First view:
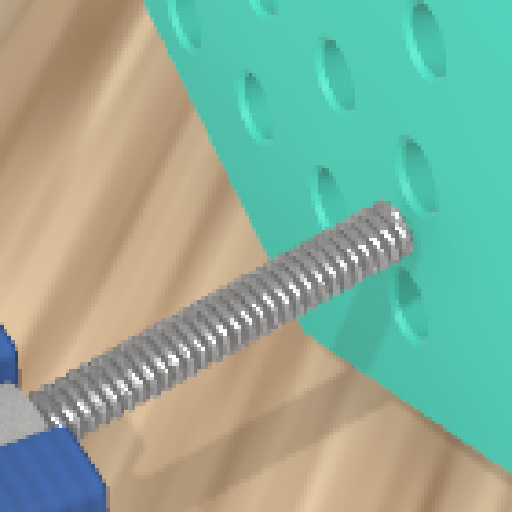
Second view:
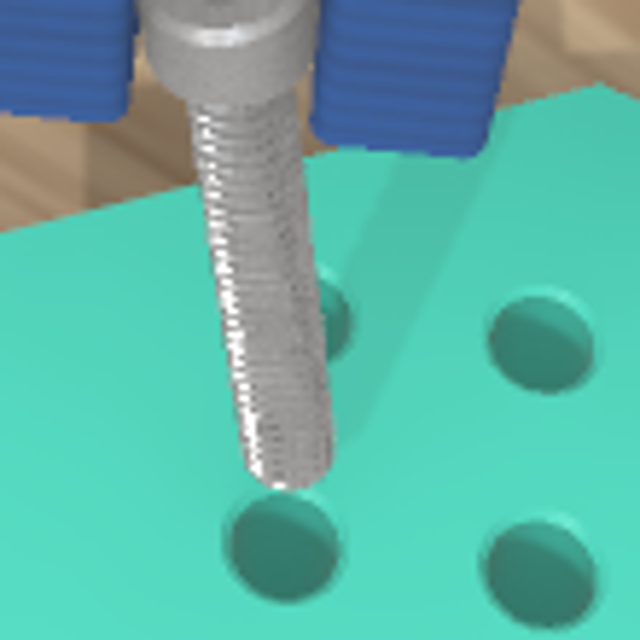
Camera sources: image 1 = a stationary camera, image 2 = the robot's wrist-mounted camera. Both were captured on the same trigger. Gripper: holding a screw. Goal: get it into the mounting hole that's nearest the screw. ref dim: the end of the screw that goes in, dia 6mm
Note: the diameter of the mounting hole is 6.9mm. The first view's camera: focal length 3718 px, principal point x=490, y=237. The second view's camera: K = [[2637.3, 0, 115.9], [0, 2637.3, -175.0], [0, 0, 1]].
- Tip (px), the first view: x=395, y=227
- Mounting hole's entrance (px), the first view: x=415, y=178
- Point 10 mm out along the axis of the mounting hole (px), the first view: x=318, y=209
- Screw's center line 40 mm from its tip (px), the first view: x=29, y=430
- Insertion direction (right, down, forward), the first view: [0.87, -0.29, 0.40]
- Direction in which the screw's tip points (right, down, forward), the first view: [0.79, -0.44, 0.43]
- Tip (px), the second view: x=289, y=452
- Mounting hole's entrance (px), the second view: x=285, y=542
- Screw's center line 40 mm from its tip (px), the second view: x=232, y=36
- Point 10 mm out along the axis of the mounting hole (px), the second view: x=297, y=471
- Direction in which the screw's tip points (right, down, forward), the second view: [0.12, 0.71, 0.70]
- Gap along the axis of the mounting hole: 1.9 mm
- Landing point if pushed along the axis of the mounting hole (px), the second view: x=287, y=466
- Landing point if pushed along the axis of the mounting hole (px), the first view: x=414, y=220

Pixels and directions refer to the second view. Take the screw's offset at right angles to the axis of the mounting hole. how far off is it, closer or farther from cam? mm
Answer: farther, 5.1 mm

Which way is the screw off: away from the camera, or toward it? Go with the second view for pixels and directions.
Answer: away

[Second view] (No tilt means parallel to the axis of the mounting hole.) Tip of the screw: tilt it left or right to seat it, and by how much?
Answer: Left by 9°

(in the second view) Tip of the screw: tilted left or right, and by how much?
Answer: Right by 9°

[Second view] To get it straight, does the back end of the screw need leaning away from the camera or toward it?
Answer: Toward the camera
